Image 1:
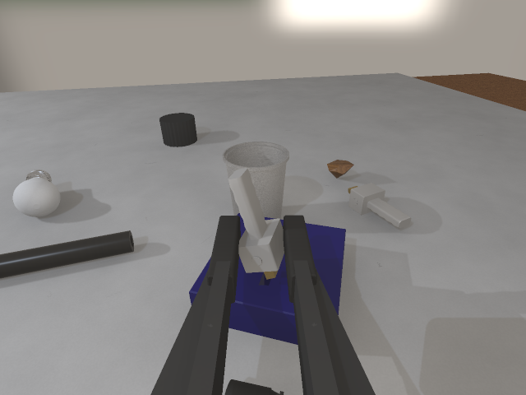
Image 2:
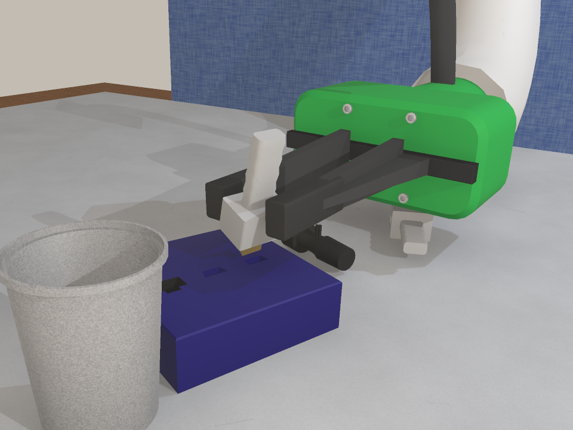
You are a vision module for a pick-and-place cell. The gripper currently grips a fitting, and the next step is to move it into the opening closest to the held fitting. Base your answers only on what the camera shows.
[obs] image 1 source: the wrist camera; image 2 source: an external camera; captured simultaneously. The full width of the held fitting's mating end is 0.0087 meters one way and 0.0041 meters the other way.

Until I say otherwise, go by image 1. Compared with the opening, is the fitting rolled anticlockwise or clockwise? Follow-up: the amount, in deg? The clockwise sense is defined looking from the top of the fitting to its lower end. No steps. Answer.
Anticlockwise, 1 degree

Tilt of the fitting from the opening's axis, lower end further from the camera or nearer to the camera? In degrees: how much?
Nearer, 8 degrees

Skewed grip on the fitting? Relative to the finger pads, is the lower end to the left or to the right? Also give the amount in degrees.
Right, 17 degrees

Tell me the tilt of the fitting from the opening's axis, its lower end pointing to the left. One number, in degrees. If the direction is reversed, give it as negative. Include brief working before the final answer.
Lower end at (273, 273)
50 mm back along its center line: (238, 175)
If it were straight, that would be at (273, 177)
The difference has a component of 35.2 px to the left
At about 2.53 px/mm, that's 35.2 / 2.53 = 13.9 mm
Its top leans asin(13.9 / 50) = 16° that way, so its lower end points to the right
Final answer: -16

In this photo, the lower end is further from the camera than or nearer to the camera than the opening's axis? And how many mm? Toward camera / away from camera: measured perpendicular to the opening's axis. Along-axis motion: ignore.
Further, 0.3 mm

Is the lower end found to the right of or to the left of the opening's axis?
Right

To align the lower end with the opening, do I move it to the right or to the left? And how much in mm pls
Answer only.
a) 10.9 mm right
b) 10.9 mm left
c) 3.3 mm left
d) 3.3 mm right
c
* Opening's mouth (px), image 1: (266, 278)
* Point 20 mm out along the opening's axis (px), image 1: (265, 245)
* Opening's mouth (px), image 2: (255, 259)
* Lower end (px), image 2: (248, 249)
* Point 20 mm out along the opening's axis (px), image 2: (256, 211)
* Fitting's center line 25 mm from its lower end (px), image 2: (258, 197)
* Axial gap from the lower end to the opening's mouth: 3.3 mm
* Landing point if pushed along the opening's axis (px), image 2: (248, 257)
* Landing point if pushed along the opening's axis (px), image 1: (273, 278)
